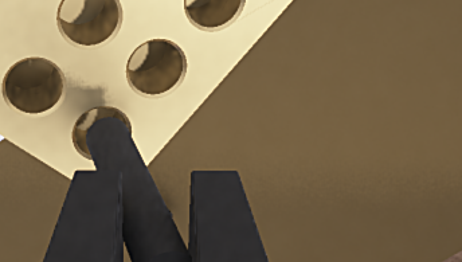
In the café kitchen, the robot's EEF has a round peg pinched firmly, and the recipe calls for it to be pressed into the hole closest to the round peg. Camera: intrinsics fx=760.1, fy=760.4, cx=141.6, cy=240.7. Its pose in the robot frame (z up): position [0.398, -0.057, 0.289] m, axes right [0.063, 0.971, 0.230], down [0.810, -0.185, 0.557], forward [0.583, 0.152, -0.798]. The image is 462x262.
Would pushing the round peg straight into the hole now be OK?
Yes. It's lined up and straight, so push it straight in.
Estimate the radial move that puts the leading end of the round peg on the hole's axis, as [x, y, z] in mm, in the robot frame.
[0.4, -0.6, 0.0]
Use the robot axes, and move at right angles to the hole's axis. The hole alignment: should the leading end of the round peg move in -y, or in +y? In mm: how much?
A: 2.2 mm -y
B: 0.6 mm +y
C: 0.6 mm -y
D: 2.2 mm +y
C
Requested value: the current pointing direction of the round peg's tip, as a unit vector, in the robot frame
[0.00, 0.00, -1.00]
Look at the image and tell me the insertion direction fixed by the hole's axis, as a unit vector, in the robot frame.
[0.00, 0.00, -1.00]
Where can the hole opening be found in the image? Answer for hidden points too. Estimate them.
[102, 134]
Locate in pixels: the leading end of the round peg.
[106, 134]
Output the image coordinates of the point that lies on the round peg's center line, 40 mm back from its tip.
[157, 250]
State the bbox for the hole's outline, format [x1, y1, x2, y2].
[75, 109, 128, 158]
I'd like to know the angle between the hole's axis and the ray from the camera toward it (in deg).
29 degrees
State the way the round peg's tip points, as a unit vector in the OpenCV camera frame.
[-0.23, -0.56, 0.80]
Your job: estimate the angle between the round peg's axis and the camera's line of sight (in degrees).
29 degrees
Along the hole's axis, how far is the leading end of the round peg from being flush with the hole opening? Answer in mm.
1.3 mm
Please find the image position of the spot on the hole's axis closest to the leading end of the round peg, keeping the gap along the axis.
[103, 137]
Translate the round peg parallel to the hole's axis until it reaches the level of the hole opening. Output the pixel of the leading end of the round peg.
[105, 132]
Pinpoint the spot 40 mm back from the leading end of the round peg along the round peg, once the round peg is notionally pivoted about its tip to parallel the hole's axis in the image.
[156, 250]
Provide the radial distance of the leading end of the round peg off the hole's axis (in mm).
0.8 mm
